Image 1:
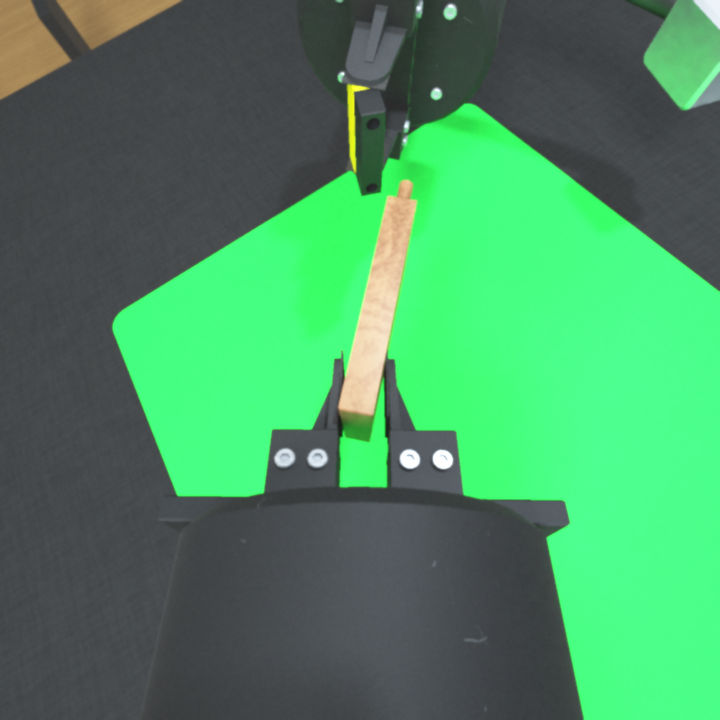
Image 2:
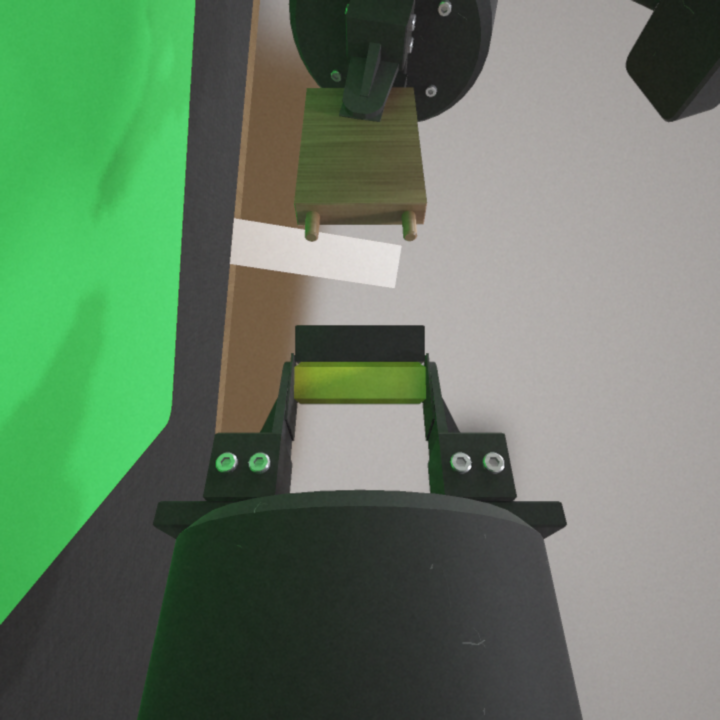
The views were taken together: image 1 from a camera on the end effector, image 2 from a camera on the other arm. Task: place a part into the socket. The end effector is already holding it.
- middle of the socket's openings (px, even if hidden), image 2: (359, 327)
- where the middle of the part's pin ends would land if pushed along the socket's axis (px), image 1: (384, 156)
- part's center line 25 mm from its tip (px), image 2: (360, 184)
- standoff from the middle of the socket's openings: 27 mm
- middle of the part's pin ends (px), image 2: (360, 237)
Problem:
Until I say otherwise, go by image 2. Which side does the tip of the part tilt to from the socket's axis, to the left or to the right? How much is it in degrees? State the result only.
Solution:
0.2° right
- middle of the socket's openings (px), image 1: (372, 158)
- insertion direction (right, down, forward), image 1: [-0.22, -0.92, 0.34]
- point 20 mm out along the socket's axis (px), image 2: (359, 265)
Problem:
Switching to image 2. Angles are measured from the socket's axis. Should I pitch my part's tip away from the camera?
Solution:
Yes.
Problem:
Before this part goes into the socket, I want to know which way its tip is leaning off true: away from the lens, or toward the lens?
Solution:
Toward the lens
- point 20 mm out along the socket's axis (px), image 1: (385, 201)
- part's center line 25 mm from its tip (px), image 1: (389, 275)
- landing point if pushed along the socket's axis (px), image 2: (360, 324)
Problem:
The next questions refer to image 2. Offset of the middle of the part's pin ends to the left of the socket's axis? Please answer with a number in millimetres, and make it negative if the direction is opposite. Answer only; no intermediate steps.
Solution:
0
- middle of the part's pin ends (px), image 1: (402, 214)
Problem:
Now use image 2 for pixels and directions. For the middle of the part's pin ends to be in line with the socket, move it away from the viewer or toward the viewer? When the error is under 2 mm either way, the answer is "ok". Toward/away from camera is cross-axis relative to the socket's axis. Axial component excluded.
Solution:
away
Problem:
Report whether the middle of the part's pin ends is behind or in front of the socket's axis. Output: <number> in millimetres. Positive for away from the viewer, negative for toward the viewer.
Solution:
-5
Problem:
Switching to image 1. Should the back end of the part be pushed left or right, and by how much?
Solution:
Right, 23.7°
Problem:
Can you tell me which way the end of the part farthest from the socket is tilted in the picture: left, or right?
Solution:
Left
